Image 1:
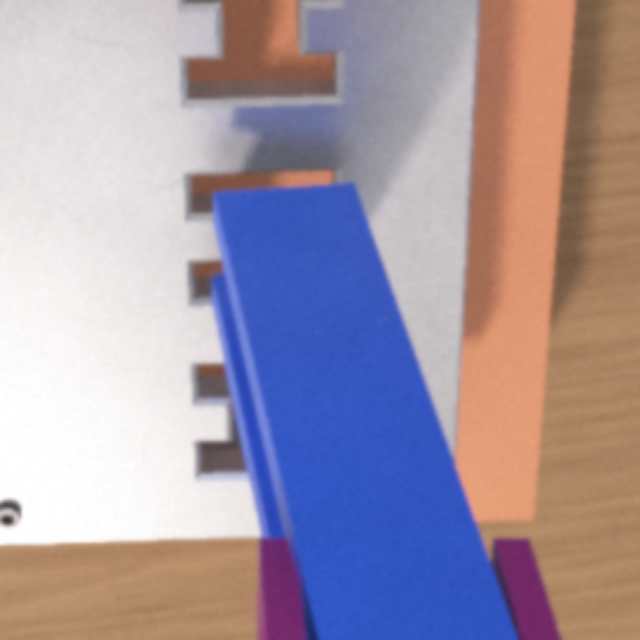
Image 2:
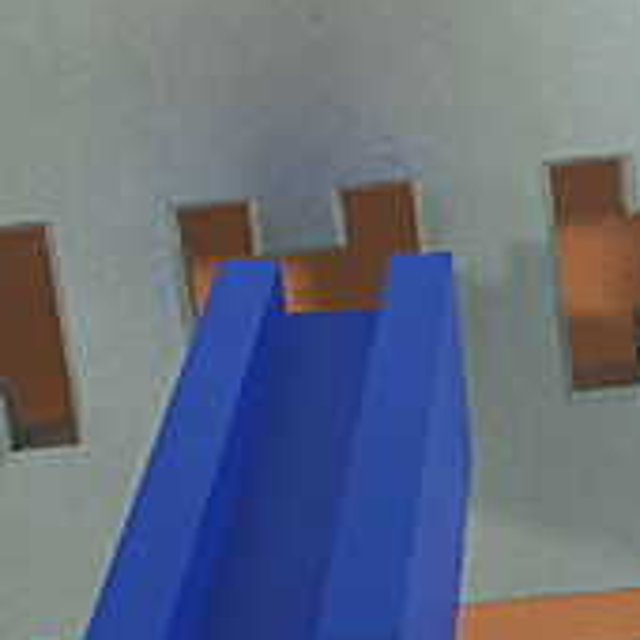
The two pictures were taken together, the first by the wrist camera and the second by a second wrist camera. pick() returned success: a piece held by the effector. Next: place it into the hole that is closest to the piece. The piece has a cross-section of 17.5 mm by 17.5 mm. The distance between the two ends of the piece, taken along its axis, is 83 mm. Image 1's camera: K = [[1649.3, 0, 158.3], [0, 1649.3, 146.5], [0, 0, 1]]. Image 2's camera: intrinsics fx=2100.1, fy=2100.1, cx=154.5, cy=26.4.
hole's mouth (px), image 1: [263, 238]
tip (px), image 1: [281, 243]
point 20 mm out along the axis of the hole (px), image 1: [271, 323]
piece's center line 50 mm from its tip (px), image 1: [366, 545]
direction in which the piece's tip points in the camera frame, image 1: [-0.11, -0.56, 0.82]
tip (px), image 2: [347, 360]
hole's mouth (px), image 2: [308, 313]
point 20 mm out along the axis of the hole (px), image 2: [306, 412]
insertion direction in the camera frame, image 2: [0.08, -0.21, 0.97]
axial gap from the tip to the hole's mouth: 6.0 mm
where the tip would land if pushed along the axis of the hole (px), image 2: [346, 332]
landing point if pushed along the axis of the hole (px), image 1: [278, 220]

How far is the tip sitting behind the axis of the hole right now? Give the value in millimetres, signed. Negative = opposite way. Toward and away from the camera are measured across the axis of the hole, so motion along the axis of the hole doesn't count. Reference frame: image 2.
1.6

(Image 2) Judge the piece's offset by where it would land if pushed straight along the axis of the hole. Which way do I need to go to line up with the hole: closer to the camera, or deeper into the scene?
Closer to the camera.

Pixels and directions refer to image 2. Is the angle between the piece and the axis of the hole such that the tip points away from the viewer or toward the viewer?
toward

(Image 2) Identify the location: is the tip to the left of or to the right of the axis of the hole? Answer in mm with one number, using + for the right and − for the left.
2.9

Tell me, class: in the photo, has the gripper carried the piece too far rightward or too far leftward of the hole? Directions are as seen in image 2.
It has carried it too far rightward.

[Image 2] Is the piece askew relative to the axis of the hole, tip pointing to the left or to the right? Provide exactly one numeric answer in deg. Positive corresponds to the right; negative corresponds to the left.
6

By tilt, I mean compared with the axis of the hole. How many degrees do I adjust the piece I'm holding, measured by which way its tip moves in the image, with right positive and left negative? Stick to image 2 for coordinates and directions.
-6°

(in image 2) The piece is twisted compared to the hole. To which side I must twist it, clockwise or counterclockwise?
Counterclockwise

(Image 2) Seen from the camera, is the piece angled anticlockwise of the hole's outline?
No

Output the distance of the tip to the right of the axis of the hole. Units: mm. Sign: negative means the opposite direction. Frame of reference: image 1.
2.2

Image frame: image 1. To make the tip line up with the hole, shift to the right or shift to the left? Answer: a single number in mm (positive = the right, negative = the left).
-2.2
